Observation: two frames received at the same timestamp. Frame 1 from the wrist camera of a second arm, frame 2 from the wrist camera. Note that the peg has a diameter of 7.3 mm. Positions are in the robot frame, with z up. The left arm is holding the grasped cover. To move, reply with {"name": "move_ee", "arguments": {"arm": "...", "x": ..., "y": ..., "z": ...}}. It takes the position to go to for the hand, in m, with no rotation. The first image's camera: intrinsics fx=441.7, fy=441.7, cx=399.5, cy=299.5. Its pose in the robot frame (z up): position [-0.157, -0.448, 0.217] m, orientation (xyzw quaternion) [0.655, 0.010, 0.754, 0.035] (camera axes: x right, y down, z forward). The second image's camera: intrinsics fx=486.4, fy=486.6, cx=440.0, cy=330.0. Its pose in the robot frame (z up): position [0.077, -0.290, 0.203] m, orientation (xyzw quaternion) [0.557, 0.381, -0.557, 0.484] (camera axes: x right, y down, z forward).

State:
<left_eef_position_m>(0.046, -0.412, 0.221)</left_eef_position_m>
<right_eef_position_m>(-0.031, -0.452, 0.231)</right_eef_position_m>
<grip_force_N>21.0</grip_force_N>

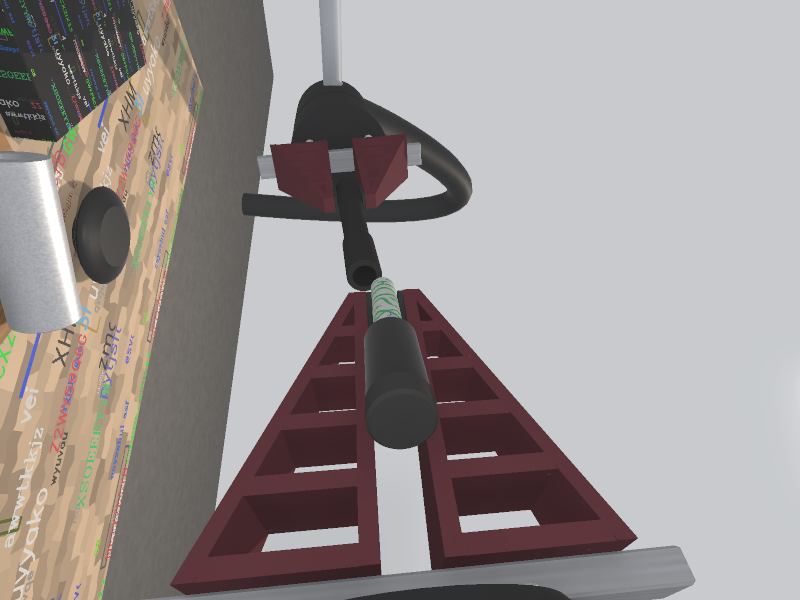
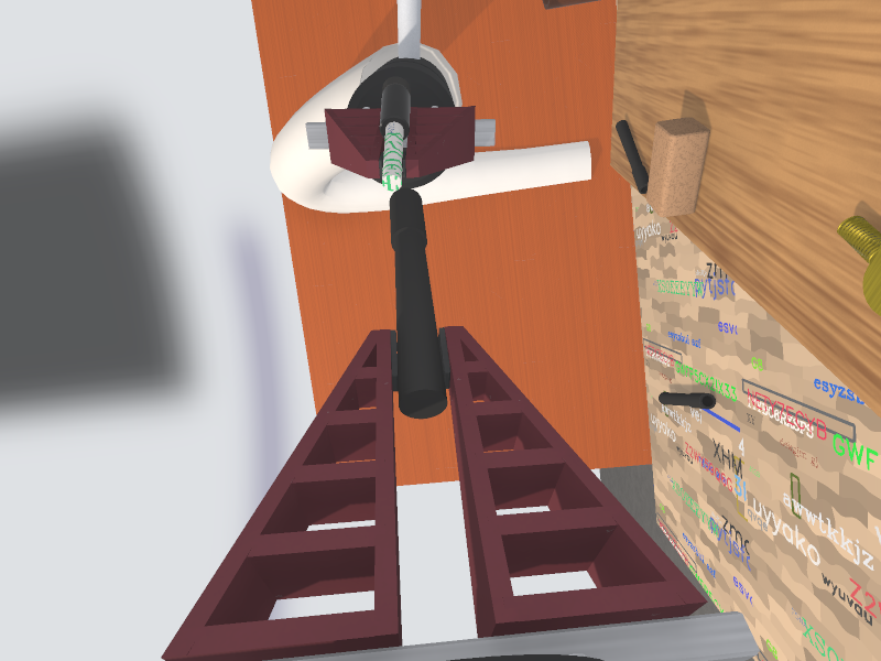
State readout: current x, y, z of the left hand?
(0.046, -0.412, 0.221)
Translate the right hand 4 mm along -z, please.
{"name": "move_ee", "arguments": {"arm": "right", "x": -0.031, "y": -0.452, "z": 0.227}}
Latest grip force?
21.0 N
